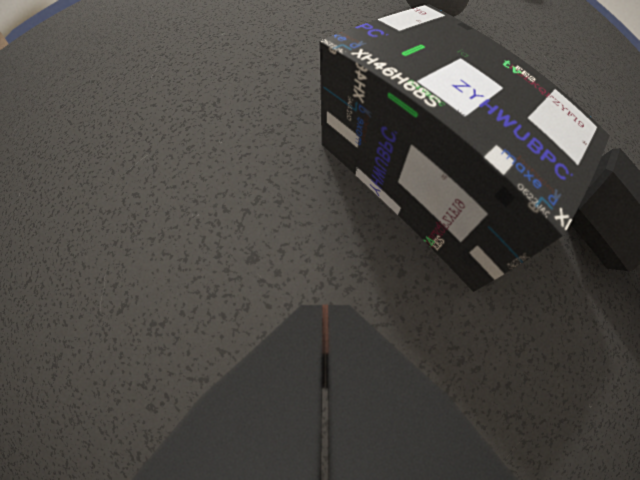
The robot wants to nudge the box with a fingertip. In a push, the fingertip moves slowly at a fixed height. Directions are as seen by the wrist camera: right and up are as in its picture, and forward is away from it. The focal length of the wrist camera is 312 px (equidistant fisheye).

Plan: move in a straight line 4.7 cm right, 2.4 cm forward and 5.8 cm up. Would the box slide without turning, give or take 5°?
Yes

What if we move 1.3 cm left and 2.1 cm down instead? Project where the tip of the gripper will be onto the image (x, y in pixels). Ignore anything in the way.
[283, 382]

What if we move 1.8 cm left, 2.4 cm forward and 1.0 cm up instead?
[276, 278]

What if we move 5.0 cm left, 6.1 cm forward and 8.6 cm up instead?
[228, 126]

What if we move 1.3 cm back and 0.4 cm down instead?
[326, 346]
